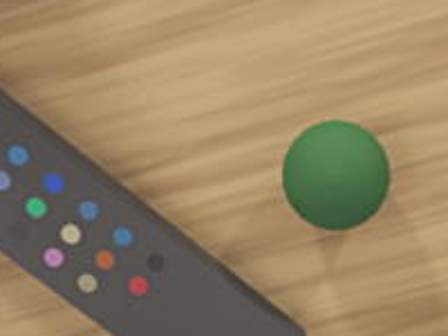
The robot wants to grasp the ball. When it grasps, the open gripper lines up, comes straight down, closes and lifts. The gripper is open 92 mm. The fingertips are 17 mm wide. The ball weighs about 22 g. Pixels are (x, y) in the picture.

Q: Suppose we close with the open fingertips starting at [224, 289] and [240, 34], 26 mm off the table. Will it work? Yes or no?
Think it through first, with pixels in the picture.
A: Way in: clear.
Between the pads: nothing. They close 10 mm to the side of it.
Answer: No
